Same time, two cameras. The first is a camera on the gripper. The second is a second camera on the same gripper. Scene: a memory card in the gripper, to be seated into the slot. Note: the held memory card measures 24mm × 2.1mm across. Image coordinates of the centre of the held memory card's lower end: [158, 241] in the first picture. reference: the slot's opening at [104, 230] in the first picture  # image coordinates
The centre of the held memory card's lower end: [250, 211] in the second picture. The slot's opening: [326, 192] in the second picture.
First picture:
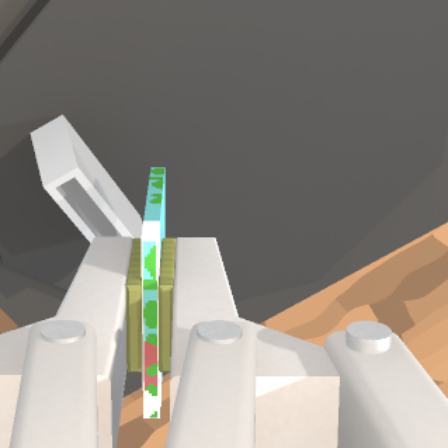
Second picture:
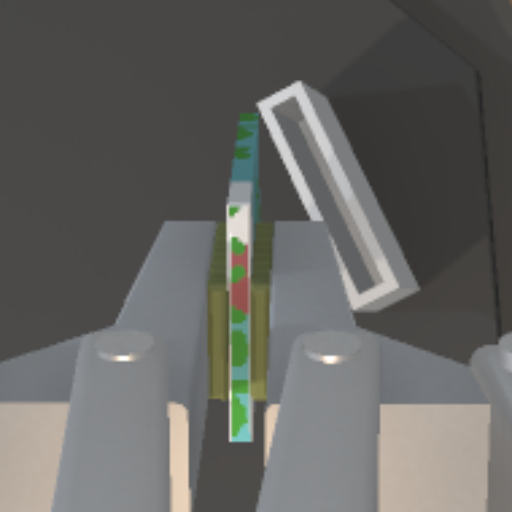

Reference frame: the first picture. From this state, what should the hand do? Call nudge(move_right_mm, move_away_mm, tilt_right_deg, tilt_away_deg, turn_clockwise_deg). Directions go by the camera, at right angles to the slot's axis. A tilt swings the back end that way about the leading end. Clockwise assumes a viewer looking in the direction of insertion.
nudge(-7.6, 1.2, 9, 27, -29)
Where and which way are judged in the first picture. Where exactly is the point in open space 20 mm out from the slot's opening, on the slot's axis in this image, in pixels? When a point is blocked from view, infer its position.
[131, 322]
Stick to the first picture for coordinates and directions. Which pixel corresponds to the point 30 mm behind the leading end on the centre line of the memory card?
[151, 324]
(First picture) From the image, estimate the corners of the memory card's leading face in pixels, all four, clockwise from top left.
[151, 166], [164, 166], [165, 313], [152, 313]
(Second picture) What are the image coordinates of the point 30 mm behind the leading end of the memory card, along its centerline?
[240, 317]
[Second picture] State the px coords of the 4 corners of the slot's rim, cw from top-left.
[270, 108], [294, 95], [384, 282], [358, 294]
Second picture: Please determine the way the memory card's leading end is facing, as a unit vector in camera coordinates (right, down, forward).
[0.02, -0.22, 0.97]
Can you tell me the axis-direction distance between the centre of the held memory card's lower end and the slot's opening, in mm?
7 mm
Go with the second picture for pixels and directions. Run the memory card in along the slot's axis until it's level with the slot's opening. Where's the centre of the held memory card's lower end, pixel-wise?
[268, 215]
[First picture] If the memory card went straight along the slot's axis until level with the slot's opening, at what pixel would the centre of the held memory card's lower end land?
[147, 210]
